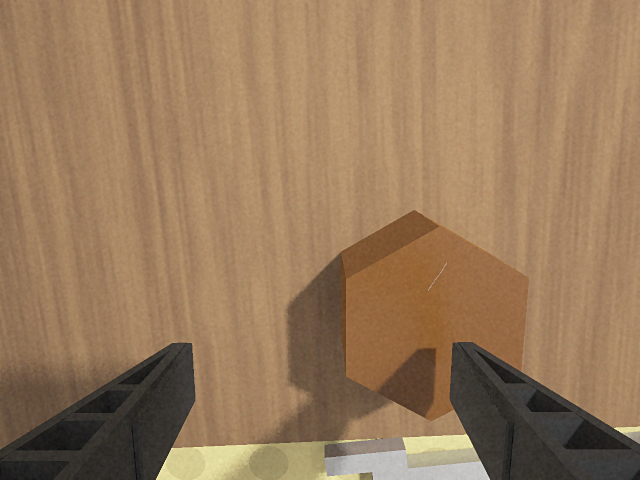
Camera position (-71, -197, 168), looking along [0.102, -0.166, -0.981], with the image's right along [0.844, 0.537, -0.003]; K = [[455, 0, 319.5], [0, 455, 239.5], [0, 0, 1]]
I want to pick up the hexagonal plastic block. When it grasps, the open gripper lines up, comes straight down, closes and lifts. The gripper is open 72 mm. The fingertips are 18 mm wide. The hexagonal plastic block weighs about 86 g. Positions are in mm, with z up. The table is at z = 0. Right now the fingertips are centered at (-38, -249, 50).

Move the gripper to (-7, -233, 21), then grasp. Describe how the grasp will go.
It's held firmly, and lifts cleanly.

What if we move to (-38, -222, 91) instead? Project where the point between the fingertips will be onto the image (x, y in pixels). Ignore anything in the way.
(400, 366)
